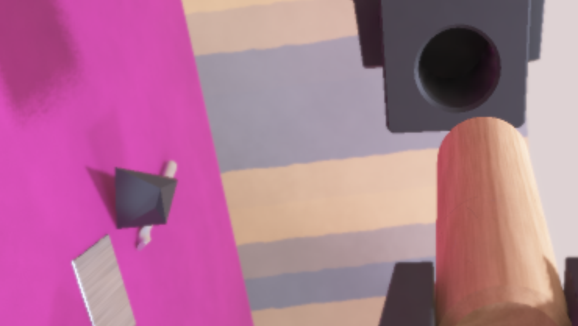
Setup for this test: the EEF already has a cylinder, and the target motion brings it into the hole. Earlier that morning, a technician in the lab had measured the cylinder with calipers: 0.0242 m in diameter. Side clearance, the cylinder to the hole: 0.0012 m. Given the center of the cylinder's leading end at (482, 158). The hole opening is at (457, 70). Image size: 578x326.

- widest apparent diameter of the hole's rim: 81 px
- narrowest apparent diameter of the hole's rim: 78 px
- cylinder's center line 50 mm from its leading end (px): (492, 248)
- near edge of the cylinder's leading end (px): (472, 123)
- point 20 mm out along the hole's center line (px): (463, 88)
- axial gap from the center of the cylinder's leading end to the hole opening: 66.7 mm
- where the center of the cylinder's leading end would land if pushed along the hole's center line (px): (460, 82)
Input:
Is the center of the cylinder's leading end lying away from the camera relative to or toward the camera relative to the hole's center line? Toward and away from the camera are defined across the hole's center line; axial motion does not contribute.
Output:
away
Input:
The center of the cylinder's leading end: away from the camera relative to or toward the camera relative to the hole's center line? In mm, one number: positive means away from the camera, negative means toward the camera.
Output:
4.4
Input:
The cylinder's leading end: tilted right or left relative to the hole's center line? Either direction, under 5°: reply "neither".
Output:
neither
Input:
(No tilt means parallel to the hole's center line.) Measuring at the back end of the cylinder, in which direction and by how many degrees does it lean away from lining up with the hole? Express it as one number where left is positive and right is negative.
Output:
+4°
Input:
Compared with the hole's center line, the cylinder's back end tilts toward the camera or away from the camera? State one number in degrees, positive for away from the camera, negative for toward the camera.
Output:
-1
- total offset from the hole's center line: 4.4 mm
